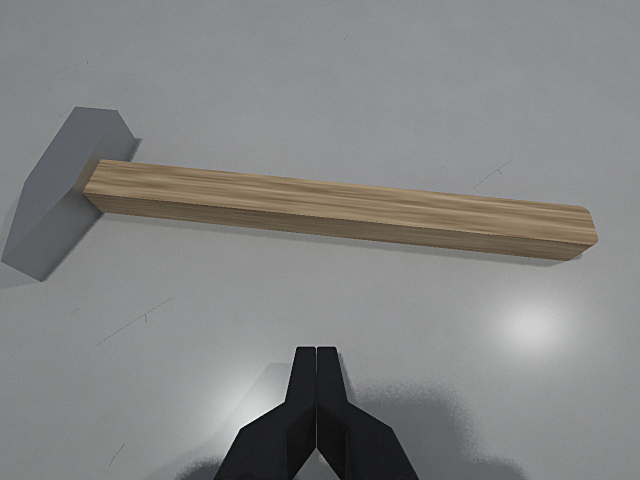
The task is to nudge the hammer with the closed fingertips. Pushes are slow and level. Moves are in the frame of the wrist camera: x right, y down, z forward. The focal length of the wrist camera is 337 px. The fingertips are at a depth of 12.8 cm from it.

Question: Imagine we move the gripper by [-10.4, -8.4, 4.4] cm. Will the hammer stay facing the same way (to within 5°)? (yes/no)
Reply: no

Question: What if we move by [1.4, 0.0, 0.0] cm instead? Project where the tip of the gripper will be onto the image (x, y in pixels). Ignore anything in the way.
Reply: [354, 367]

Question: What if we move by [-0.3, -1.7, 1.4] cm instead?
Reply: [308, 314]

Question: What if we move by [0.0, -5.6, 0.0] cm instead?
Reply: [316, 221]

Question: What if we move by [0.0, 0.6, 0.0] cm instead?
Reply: [316, 384]
